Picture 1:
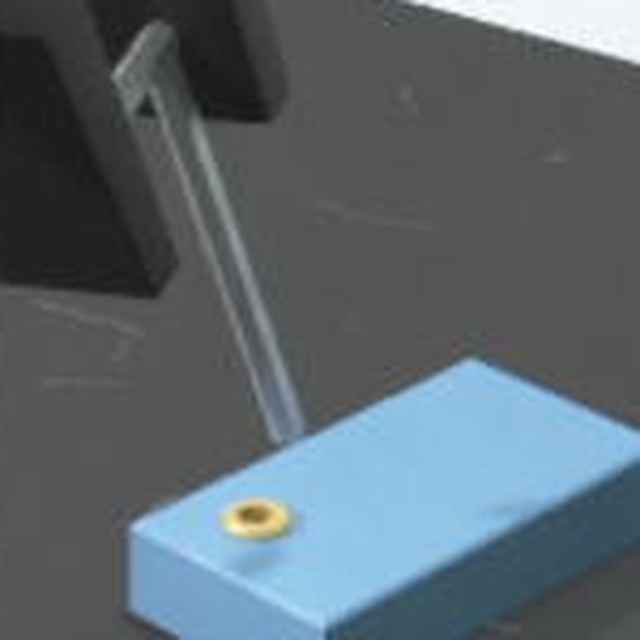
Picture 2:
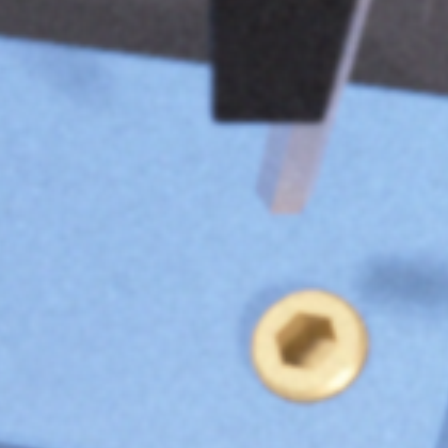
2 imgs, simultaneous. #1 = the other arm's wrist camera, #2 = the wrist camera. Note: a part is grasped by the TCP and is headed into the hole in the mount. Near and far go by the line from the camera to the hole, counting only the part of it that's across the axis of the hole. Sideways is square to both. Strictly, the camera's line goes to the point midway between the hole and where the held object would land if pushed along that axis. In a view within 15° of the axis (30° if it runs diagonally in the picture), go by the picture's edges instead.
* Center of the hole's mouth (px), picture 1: [255, 514]
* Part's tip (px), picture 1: [289, 435]
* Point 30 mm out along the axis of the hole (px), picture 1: [262, 246]
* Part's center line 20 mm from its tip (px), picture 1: [236, 283]
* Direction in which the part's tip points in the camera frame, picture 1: [0.30, 0.66, 0.68]
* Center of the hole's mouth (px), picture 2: [306, 341]
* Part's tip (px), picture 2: [284, 190]
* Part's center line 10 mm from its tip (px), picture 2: [300, 129]
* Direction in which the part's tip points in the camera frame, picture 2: [0.00, 0.32, 0.95]
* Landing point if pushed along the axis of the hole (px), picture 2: [330, 273]
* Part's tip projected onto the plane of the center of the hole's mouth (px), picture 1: [286, 531]

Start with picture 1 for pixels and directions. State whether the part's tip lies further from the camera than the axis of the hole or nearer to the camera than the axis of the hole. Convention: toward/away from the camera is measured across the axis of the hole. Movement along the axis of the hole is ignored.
Nearer

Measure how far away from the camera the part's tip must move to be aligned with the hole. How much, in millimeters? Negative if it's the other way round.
3

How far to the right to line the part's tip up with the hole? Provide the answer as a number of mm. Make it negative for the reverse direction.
-3

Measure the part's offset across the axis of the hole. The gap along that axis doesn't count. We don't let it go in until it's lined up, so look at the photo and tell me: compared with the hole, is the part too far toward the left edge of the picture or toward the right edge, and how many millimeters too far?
Toward the right edge, 3 mm

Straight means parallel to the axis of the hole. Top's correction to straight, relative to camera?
14° away from the camera.

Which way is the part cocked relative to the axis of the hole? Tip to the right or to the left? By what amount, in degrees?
16° right

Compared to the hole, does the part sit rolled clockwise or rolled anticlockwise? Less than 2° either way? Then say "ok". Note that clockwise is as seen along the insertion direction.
Anticlockwise

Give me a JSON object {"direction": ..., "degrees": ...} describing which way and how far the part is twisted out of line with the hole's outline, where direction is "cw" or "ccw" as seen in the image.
{"direction": "ccw", "degrees": 17}

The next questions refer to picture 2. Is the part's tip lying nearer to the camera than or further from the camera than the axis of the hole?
Further

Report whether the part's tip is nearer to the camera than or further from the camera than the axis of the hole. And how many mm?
3 mm further
